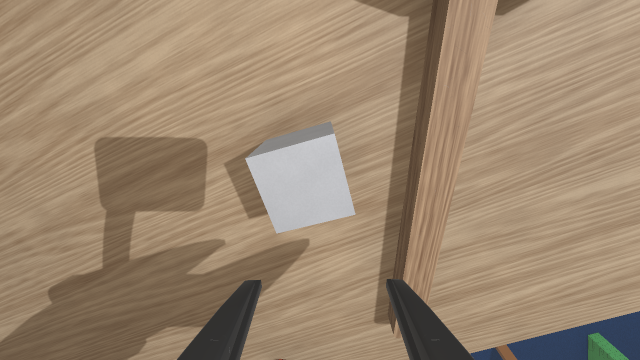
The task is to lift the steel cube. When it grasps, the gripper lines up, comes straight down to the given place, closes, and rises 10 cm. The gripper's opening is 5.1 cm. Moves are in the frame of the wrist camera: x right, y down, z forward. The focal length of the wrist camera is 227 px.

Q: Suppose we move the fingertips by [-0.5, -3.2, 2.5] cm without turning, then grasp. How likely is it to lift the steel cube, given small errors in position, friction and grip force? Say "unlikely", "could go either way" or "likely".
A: likely

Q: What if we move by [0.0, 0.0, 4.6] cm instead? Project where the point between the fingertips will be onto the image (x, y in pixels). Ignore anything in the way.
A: [322, 248]

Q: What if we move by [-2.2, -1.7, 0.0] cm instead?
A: [270, 240]

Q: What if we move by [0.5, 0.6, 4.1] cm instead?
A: [331, 261]
